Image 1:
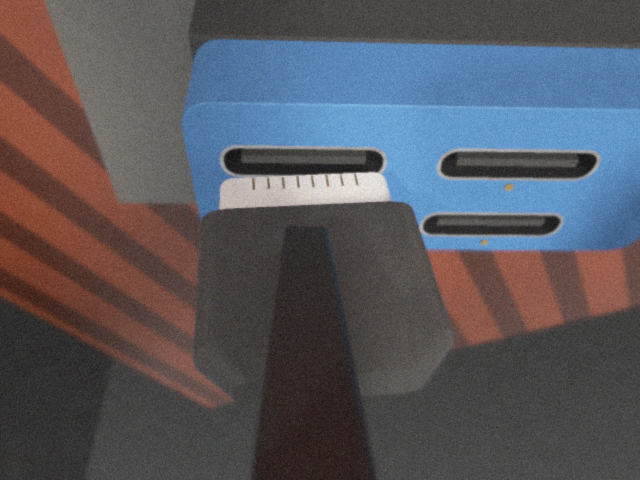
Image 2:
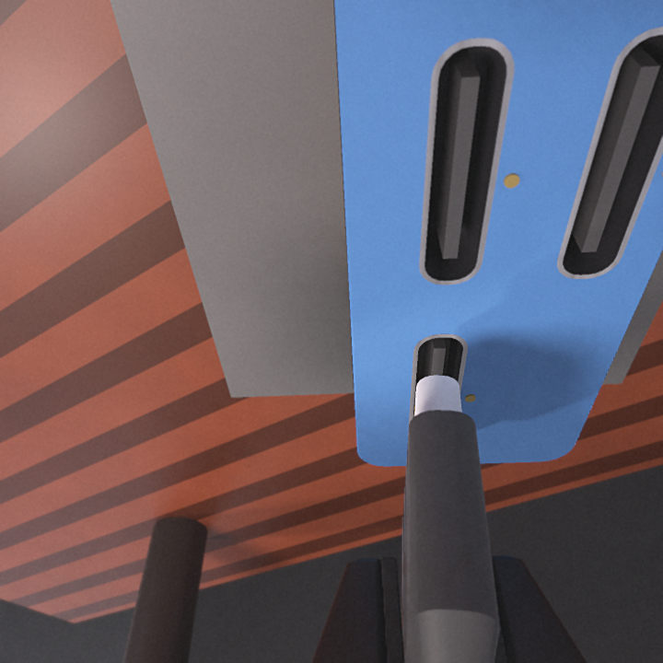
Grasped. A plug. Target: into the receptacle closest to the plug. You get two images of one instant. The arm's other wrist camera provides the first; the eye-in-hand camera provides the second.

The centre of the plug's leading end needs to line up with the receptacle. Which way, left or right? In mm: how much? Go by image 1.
0.0 mm
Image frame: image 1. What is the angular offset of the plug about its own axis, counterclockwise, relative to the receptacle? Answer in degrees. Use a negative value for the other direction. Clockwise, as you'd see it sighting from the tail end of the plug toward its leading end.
-0.3
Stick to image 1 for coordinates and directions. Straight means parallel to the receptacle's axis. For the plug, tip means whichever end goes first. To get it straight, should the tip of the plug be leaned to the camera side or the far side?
Lean it 5.1° to the camera side.
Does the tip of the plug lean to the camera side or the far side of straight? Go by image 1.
It leans to the far side, by 5.1°.
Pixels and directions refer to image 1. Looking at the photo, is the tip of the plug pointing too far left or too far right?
It's pointing too far left.
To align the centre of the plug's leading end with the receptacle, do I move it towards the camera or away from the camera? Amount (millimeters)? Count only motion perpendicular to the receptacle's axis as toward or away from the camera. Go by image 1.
1.6 mm away
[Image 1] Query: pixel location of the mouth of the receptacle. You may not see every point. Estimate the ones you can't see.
(304, 162)
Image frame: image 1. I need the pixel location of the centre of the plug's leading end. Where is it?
(304, 187)
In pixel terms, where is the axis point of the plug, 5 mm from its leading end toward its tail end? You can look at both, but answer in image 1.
(306, 204)
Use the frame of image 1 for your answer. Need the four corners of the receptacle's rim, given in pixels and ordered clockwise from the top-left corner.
(222, 147), (385, 150), (380, 176), (225, 174)
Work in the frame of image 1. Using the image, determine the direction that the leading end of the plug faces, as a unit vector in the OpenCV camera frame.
[-0.11, -0.72, 0.68]
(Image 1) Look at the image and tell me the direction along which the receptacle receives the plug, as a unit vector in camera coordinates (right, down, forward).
[-0.02, -0.79, 0.62]
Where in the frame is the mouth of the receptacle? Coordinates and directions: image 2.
(434, 398)
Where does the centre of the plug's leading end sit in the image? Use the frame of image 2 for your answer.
(432, 439)
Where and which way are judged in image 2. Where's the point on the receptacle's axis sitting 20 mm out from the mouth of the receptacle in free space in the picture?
(449, 494)
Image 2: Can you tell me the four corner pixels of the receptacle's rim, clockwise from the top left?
(418, 338), (465, 336), (447, 446), (410, 447)
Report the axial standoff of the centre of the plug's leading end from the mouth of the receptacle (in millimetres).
9.1
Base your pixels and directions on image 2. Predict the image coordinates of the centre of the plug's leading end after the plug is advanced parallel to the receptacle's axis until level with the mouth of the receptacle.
(426, 399)
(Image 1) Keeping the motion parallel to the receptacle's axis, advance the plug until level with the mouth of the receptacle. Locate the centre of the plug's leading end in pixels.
(303, 156)
